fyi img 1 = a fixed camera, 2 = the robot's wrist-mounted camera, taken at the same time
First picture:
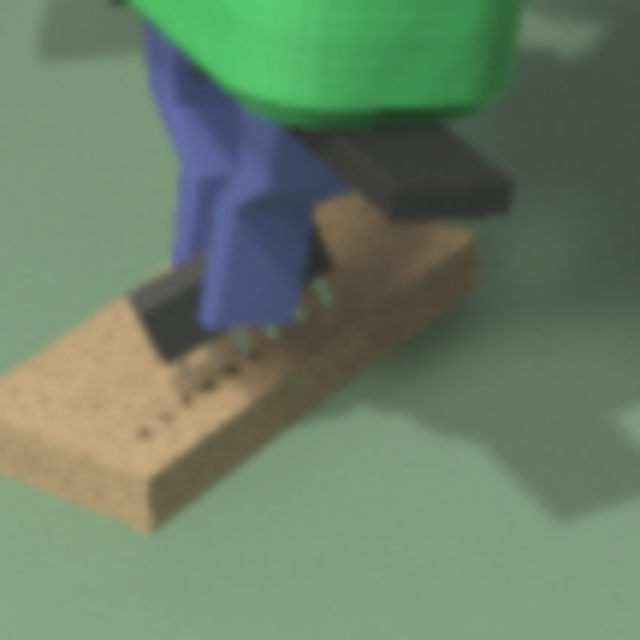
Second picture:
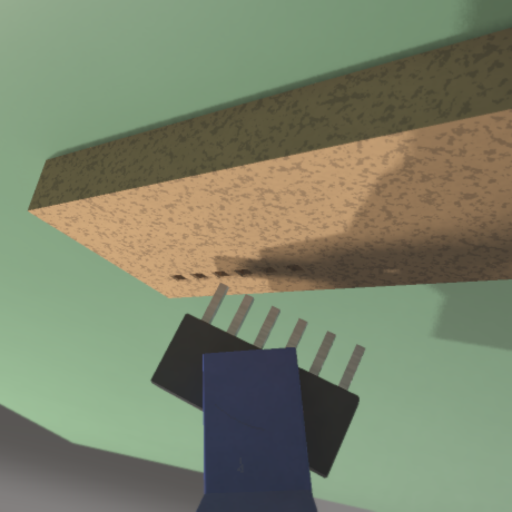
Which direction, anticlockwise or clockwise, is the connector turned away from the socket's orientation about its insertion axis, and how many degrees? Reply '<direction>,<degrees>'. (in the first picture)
clockwise,27
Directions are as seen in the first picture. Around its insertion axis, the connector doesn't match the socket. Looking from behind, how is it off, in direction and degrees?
Clockwise by 27°
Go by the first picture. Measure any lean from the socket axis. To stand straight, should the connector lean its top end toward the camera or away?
away
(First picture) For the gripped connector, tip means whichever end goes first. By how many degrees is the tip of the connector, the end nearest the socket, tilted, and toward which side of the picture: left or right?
14° to the right
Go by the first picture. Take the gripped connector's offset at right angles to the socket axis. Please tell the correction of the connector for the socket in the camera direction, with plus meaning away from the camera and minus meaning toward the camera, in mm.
-4 mm
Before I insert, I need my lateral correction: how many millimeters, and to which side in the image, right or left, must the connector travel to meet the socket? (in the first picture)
10 mm, left
